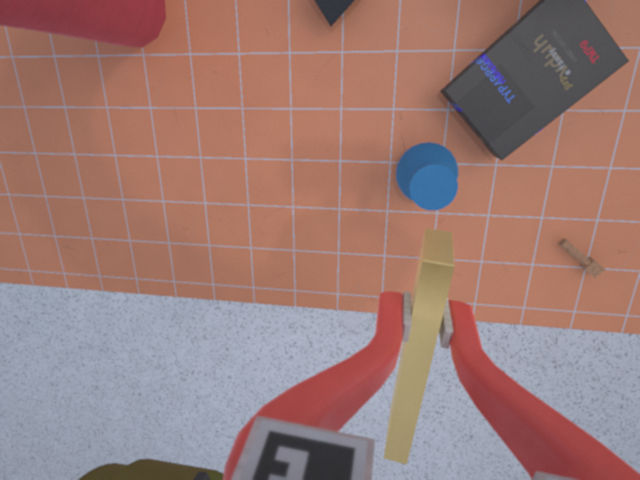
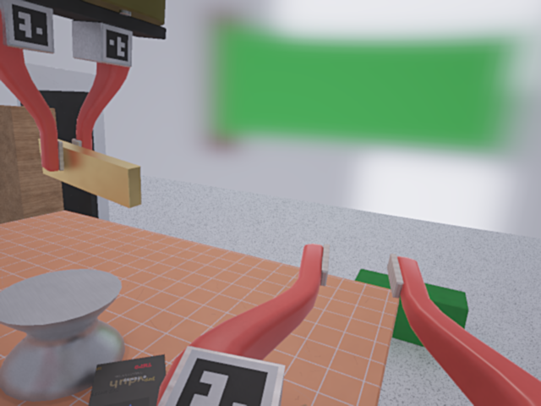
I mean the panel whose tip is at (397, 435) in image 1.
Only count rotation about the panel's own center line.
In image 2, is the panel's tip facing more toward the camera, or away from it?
toward
